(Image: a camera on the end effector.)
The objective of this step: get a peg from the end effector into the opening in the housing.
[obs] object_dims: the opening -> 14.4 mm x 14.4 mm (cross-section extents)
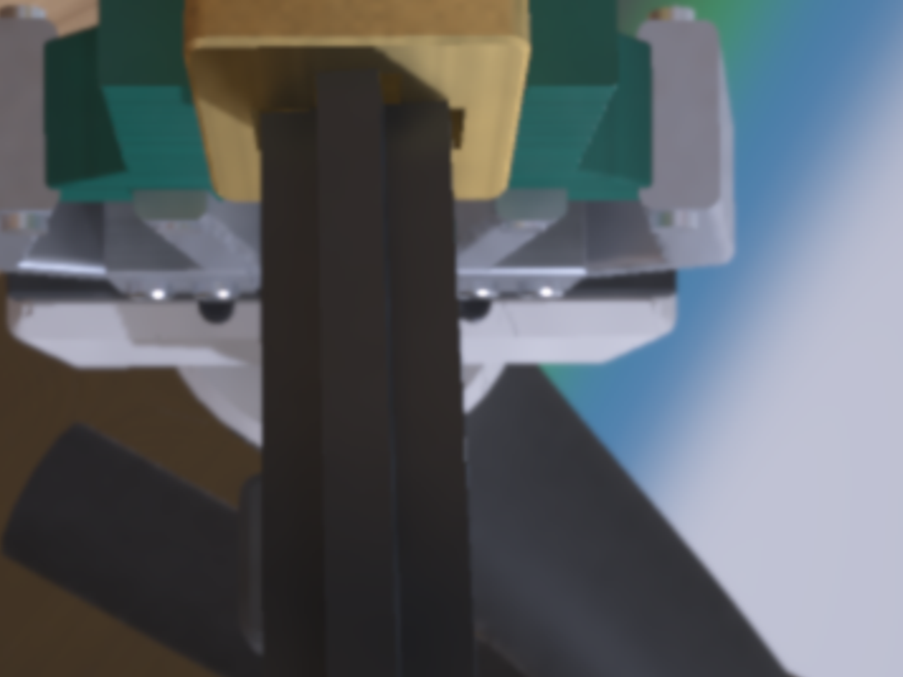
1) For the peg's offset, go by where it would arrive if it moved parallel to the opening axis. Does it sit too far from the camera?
No.
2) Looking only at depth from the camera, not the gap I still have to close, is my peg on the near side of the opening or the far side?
It's on the near side.
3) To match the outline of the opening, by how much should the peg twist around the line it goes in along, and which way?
Clockwise, 5°.
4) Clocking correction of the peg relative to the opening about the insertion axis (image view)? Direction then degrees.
CW 5 deg
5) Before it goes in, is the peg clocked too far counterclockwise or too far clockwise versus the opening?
counterclockwise
